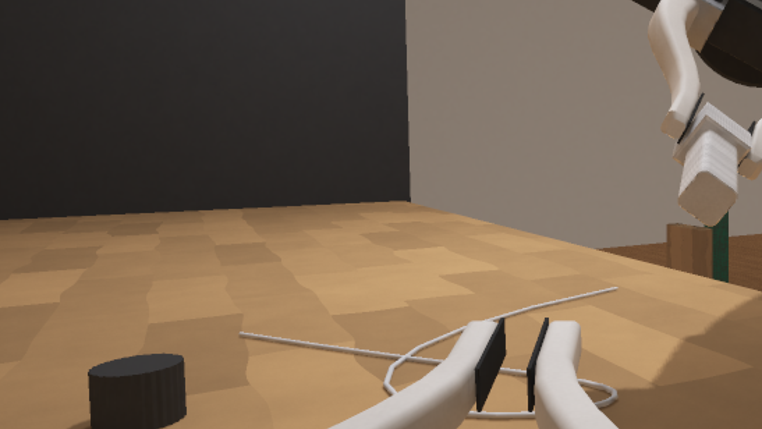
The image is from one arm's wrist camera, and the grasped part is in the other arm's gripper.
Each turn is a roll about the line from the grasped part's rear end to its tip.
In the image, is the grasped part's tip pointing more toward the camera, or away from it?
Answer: Toward
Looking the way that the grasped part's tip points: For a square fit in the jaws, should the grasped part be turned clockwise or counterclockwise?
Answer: Clockwise
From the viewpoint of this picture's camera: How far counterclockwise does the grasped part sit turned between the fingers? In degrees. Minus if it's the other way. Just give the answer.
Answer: -8.6
